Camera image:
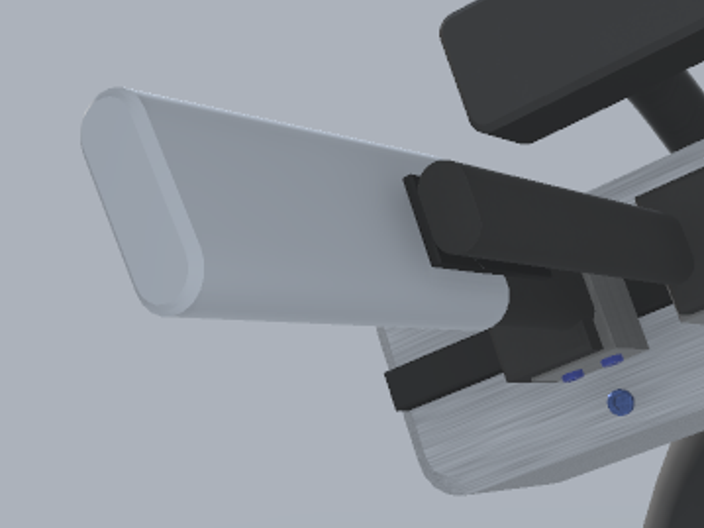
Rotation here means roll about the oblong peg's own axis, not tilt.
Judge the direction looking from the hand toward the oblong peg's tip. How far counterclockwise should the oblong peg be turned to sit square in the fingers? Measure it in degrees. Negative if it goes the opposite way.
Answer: 7

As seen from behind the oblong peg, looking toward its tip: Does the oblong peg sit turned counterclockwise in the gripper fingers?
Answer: no
